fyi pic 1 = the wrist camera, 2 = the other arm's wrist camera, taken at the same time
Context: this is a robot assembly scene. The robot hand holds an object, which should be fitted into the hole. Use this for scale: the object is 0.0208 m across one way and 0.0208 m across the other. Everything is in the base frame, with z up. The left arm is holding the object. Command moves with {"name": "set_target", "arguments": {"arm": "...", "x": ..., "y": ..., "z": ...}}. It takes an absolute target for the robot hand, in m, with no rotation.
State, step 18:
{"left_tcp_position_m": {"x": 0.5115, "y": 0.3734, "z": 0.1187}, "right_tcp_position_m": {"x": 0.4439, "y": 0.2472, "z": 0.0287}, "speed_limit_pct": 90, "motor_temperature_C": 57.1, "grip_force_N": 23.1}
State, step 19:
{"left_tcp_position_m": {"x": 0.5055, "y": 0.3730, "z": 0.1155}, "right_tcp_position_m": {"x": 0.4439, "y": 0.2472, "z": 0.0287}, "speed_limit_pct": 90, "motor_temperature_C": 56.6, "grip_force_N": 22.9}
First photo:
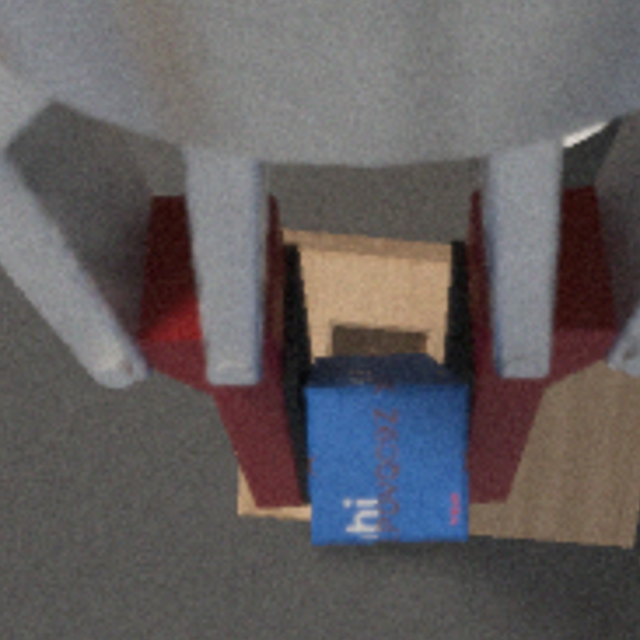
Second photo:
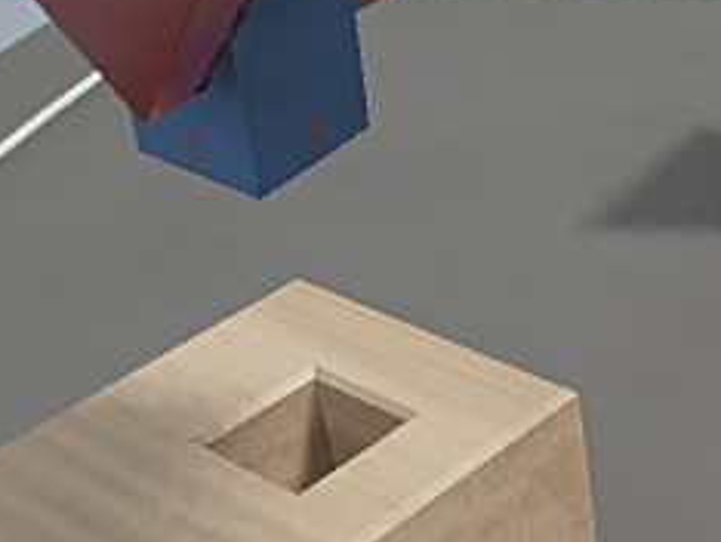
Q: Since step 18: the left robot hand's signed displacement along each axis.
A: {"x": -0.0060, "y": -0.0004, "z": -0.0032}

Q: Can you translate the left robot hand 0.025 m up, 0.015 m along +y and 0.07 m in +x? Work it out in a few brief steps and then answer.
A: Now at {"x": 0.5055, "y": 0.3730, "z": 0.1155}
Move by {"x": 0.0700, "y": 0.0150, "z": 0.0250}
x: 0.5055 + 0.0700 = 0.5755
y: 0.3730 + 0.0150 = 0.3880
z: 0.1155 + 0.0250 = 0.1405
Answer: {"name": "set_target", "arguments": {"arm": "left", "x": 0.5755, "y": 0.3880, "z": 0.1405}}

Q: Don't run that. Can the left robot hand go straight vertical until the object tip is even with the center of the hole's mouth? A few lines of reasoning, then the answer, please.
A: Now at {"x": 0.5055, "y": 0.3730, "z": 0.1155}
Move by {"x": 0.0000, "y": 0.0000, "z": -0.0455}
x: 0.5055 + 0.0000 = 0.5055
y: 0.3730 + 0.0000 = 0.3730
z: 0.1155 - 0.0455 = 0.0700
Answer: {"name": "set_target", "arguments": {"arm": "left", "x": 0.5055, "y": 0.3730, "z": 0.0700}}
